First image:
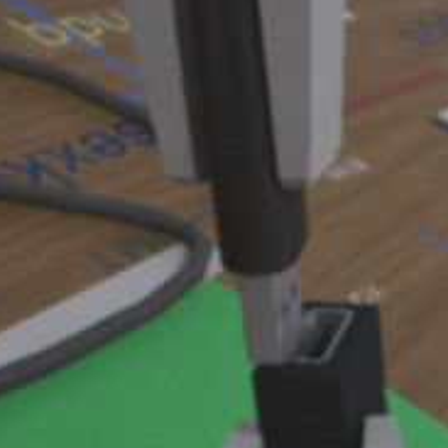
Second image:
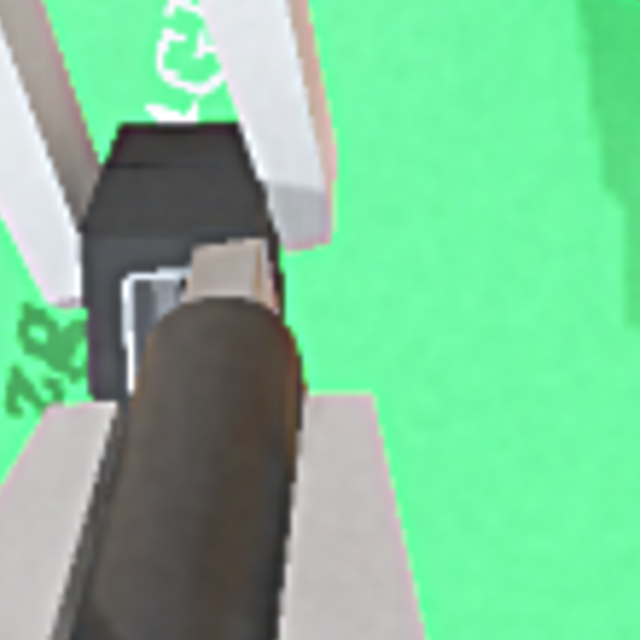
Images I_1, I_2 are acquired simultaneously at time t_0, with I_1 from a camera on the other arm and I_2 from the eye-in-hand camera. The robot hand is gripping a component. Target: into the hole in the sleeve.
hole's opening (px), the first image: (317, 334)
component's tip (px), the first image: (276, 341)
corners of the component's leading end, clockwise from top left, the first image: (269, 319), (303, 319), (284, 364), (247, 365)
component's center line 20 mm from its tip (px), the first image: (259, 189)
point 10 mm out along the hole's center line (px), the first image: (310, 261)
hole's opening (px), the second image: (175, 372)
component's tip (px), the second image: (245, 330)
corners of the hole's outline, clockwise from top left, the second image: (129, 279), (210, 276), (221, 463), (140, 466)
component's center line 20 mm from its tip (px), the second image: (222, 472)
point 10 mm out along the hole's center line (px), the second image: (160, 438)
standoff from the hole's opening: 0.3 mm
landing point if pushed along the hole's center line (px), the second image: (245, 328)
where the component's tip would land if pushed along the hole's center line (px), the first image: (276, 343)

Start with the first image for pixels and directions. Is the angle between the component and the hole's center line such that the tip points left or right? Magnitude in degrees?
0.6° left

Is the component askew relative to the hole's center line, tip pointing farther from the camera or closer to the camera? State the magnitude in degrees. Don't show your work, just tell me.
0.9° closer

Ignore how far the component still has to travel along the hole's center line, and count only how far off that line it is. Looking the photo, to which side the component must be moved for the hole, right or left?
Right

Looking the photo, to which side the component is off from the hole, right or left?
Left

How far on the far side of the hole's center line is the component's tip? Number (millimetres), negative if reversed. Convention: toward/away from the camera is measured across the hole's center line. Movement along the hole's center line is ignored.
-0.9

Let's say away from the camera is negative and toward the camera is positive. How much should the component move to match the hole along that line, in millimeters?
-0.9 mm

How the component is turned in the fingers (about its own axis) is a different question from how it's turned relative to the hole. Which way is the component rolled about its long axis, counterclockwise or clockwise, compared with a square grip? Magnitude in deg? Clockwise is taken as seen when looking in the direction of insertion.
7.0° counterclockwise

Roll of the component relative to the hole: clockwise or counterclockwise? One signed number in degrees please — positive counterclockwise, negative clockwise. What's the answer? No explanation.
7.0

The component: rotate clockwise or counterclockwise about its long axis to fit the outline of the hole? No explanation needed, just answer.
clockwise

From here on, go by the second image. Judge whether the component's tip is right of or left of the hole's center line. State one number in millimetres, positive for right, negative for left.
3.8

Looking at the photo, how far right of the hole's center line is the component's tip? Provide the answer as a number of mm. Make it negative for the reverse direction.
3.8
